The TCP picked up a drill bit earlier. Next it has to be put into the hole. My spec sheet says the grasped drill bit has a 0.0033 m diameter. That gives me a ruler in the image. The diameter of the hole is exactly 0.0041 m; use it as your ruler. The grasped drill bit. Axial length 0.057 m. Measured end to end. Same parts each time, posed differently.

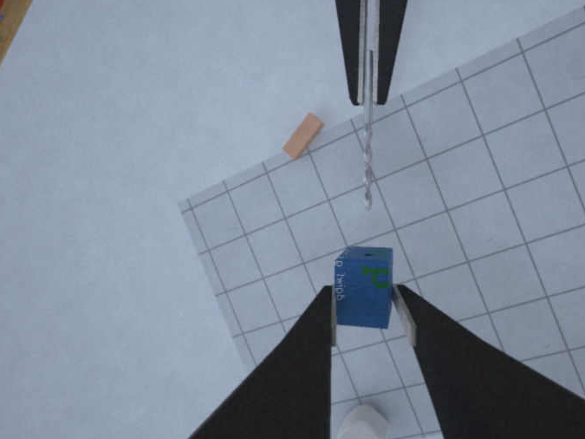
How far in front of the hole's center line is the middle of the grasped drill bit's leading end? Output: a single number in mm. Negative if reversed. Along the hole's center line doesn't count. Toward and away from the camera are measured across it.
5.2
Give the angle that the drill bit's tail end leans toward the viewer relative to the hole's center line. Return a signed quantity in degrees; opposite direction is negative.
0
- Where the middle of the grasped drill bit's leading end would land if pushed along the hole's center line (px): [367, 257]
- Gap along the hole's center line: 18.1 mm

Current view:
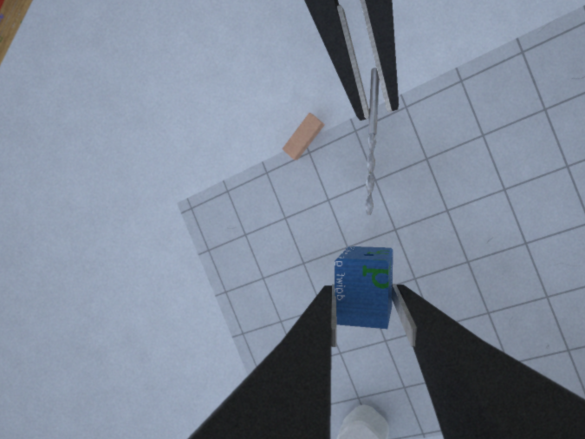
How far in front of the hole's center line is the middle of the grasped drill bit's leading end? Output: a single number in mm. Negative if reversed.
0.0
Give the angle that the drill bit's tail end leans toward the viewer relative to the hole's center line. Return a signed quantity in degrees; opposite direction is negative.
-8
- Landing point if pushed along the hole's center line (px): [368, 254]
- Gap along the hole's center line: 15.7 mm

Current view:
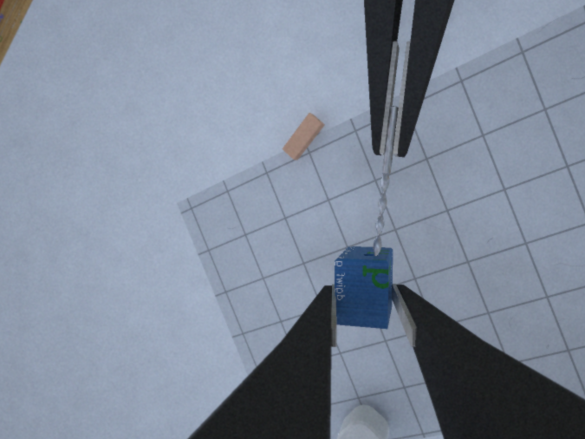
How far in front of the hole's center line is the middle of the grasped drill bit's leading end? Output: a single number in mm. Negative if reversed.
2.0
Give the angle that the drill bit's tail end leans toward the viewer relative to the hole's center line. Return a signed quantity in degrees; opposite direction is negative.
-5
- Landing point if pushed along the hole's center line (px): [376, 256]
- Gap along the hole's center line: 0.3 mm

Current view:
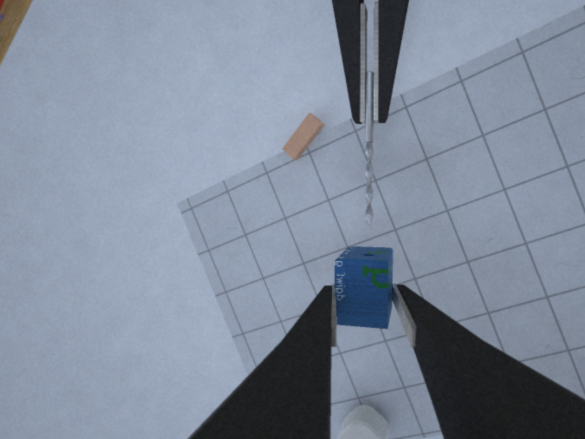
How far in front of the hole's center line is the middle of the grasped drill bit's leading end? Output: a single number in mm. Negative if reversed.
0.0
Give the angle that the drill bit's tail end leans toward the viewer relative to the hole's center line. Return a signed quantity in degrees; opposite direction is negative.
0
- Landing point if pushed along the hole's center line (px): [368, 254]
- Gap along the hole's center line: 12.1 mm

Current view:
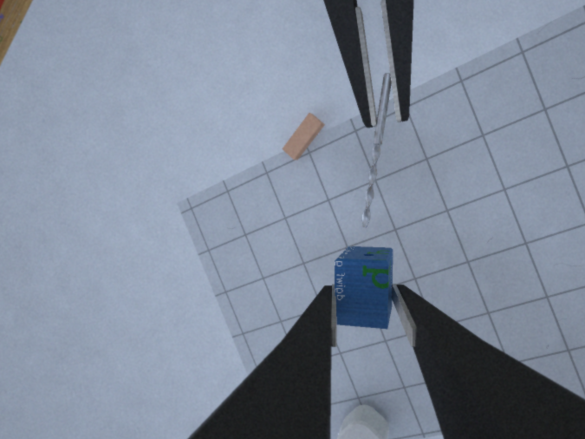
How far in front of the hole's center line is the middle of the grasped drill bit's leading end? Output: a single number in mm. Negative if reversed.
2.2
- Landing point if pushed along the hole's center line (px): [364, 256]
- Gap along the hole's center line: 11.4 mm

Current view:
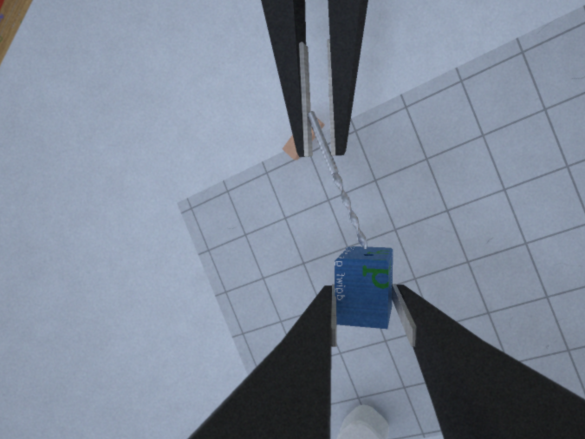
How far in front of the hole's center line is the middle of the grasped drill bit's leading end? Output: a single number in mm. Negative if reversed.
1.2
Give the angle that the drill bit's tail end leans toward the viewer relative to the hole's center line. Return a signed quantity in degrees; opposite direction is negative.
-4
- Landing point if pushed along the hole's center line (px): [365, 255]
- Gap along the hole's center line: 2.9 mm

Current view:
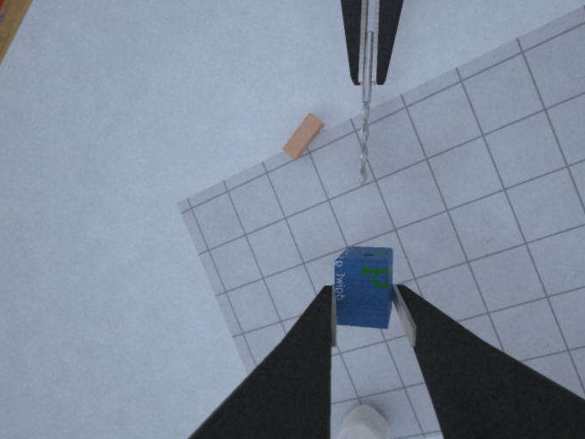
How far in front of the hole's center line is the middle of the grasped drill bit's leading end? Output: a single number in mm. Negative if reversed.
-3.3
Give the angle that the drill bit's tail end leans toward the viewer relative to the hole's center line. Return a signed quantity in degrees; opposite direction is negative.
0
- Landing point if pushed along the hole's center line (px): [362, 253]
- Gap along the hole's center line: 27.2 mm

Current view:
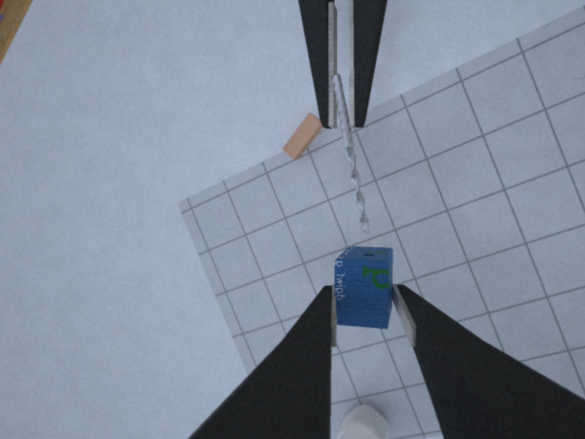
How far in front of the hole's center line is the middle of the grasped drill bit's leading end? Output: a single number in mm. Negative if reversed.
9.0
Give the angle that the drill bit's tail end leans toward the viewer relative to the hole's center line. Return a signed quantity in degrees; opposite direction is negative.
2
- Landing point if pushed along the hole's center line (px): [366, 260]
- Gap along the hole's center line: 10.1 mm
